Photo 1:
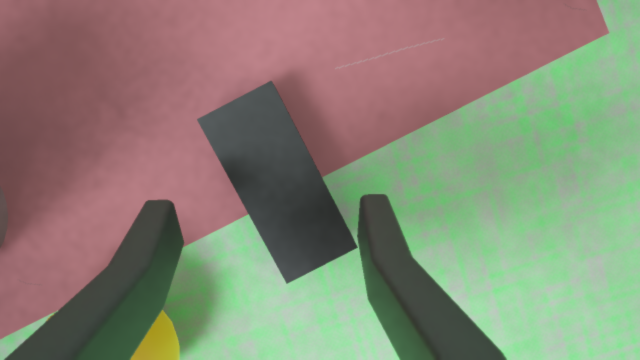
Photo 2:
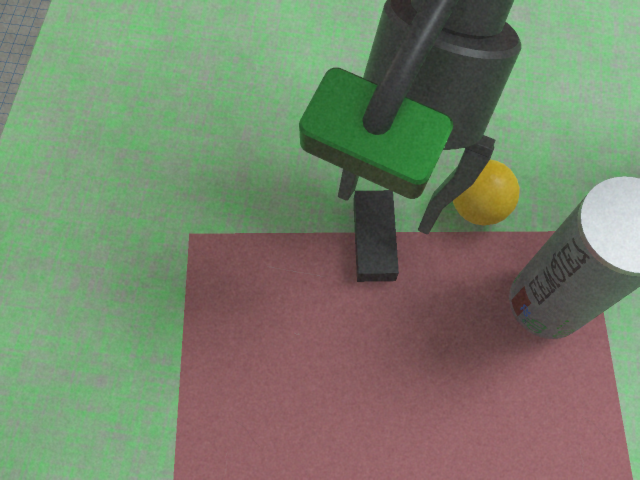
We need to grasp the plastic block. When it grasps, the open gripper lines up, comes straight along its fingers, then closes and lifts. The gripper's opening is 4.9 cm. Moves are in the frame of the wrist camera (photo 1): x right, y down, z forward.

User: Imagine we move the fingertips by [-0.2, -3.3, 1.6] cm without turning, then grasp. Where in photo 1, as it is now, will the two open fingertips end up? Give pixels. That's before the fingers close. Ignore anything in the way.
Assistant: [191, 112] and [347, 109]

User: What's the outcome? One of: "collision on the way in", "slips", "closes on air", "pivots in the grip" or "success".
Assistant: slips

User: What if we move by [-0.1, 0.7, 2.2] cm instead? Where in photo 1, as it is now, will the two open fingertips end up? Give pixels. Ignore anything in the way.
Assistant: [199, 238] and [349, 234]

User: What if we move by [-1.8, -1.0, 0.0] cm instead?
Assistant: [115, 186] and [295, 181]

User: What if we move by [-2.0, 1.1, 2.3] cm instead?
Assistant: [140, 250] and [290, 246]
